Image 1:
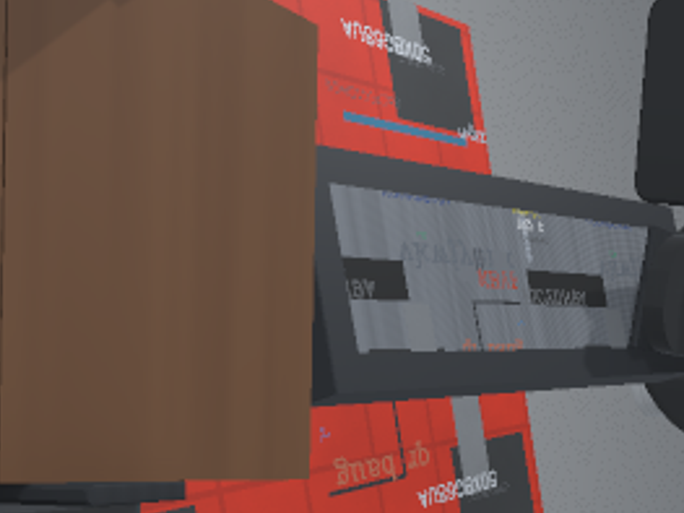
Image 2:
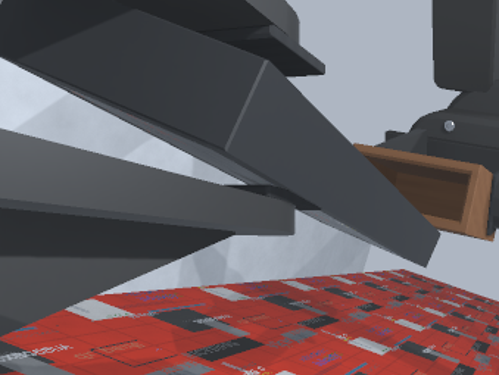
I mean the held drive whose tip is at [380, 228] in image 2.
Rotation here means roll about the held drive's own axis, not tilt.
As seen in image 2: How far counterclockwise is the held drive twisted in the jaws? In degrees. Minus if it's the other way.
-21
